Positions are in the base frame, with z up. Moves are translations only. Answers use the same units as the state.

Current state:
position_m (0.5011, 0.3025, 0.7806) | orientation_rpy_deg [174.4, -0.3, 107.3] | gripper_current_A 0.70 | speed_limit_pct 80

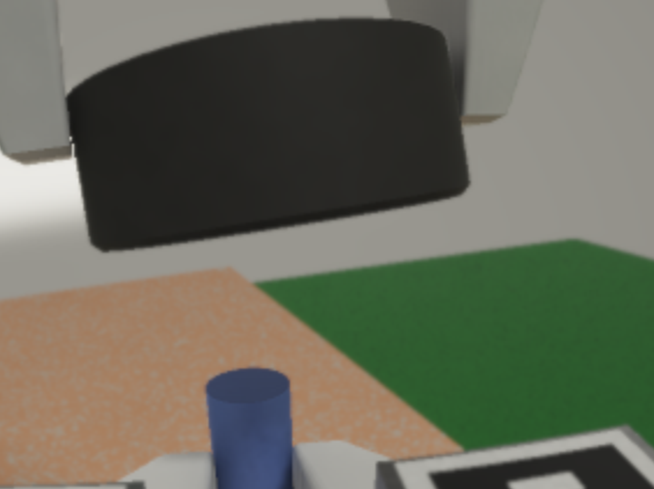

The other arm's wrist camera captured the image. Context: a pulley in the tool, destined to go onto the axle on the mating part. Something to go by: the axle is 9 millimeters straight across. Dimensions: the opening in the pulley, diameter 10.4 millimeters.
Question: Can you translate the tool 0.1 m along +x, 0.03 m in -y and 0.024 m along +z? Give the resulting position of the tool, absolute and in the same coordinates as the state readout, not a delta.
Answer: (0.6011, 0.2725, 0.8046)
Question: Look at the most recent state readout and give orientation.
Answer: [174.4, -0.3, 107.3]
